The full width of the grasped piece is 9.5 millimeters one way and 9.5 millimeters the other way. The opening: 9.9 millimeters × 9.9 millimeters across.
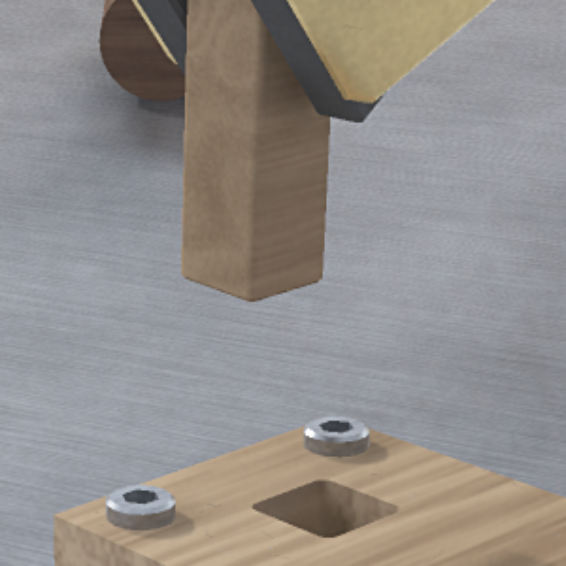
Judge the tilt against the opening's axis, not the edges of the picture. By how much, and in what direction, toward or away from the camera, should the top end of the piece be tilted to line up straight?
1.7° away from the camera

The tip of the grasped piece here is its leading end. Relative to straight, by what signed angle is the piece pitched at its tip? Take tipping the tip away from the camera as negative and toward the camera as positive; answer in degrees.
-1.7°

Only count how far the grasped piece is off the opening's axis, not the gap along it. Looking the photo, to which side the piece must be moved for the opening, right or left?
Right

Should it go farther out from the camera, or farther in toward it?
Farther in toward the camera, 8 mm.

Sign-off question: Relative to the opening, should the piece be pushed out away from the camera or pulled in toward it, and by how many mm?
In toward the camera, 8 mm
